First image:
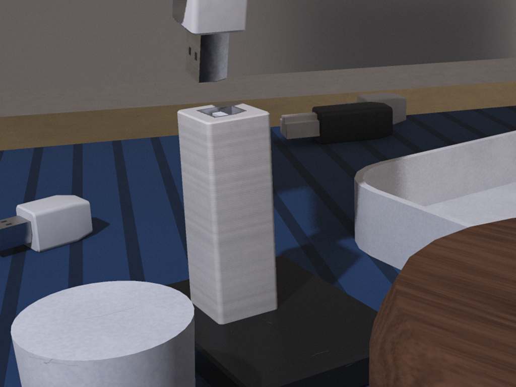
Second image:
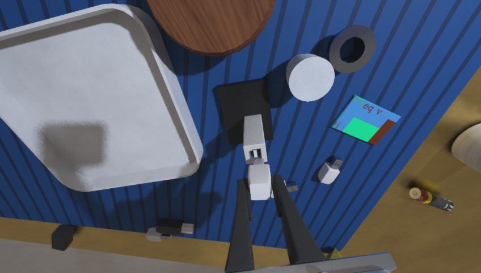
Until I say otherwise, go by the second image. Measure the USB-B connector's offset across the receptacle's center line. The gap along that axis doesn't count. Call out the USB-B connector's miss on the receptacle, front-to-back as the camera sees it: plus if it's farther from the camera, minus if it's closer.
+3 mm
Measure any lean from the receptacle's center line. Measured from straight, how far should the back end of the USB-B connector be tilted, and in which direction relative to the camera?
12°, away from the camera
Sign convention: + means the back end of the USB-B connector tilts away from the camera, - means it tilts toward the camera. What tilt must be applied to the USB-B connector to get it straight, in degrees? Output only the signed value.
+12
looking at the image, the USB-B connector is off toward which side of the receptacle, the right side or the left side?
the right side
